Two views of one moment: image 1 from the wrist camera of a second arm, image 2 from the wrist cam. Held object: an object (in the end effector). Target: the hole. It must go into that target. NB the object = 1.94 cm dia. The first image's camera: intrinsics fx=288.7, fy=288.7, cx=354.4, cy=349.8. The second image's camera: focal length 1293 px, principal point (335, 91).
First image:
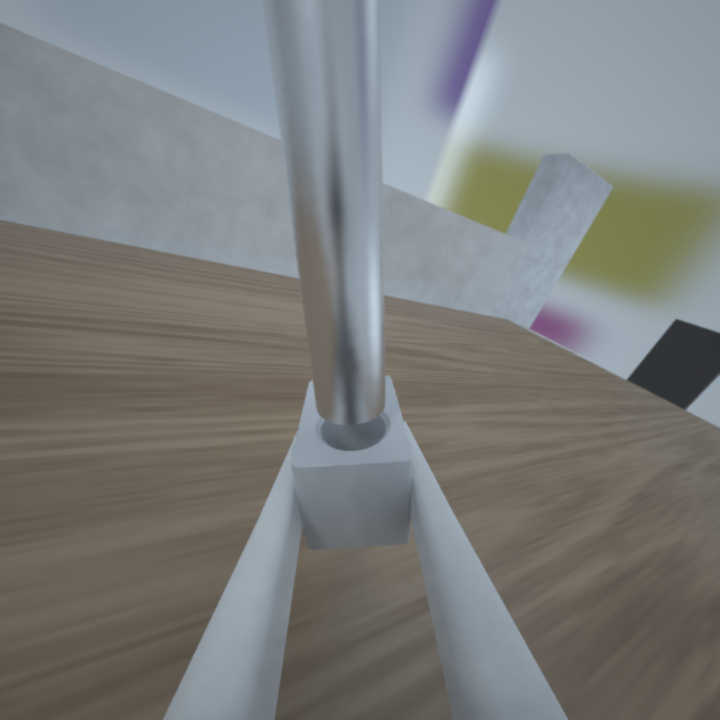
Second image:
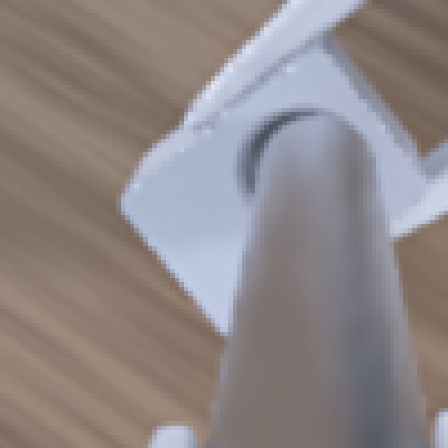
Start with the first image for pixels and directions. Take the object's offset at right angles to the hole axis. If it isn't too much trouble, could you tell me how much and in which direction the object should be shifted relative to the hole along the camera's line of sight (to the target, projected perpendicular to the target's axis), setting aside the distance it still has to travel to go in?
3.3 mm away from the camera
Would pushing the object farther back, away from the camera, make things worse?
No
